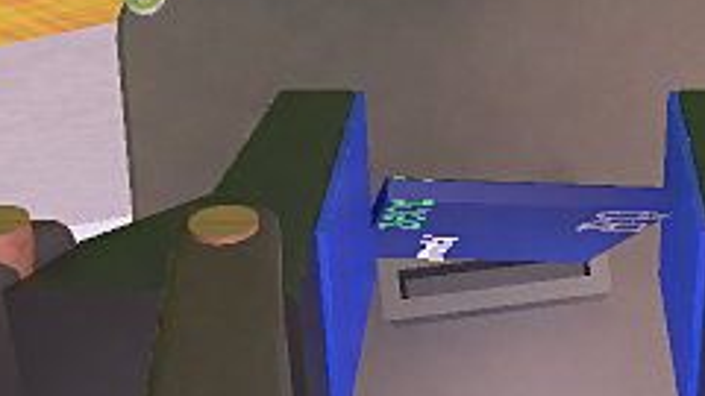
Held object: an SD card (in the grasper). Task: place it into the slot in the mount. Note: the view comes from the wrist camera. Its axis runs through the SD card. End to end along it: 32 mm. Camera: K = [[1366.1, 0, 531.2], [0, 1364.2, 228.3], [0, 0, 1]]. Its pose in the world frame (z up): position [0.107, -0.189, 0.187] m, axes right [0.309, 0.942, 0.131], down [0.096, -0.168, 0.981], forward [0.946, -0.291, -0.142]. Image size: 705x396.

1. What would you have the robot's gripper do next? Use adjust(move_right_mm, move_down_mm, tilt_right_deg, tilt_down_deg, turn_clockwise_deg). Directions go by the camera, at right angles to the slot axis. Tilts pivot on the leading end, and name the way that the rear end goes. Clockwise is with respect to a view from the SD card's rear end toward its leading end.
adjust(1.2, -2.6, -11, 1, -8)

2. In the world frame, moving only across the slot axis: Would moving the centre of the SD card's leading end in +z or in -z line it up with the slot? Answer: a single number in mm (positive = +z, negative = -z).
-2

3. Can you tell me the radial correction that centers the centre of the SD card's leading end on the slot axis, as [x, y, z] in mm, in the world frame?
[0.5, 1.5, -2.4]

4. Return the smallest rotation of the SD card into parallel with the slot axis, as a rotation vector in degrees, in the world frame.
[0, 0, 11]

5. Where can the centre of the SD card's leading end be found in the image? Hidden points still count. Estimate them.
[473, 250]

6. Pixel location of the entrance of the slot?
[494, 272]

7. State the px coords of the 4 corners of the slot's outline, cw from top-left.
[397, 270], [586, 245], [590, 275], [401, 299]

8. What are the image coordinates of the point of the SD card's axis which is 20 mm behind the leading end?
[507, 218]

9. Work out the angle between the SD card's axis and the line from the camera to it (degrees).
12.0

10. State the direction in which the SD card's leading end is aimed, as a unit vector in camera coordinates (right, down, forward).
[-0.19, 0.16, 0.97]

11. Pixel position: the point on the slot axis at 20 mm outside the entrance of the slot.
[490, 254]

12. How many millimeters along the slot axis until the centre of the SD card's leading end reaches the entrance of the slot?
Can't tell exactly from nearly end-on: probably 38 to 58 mm. A look from the side would settle it.

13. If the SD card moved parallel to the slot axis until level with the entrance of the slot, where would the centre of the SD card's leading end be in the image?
[485, 291]

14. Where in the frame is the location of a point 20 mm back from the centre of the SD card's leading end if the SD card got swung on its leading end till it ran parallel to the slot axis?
[465, 221]
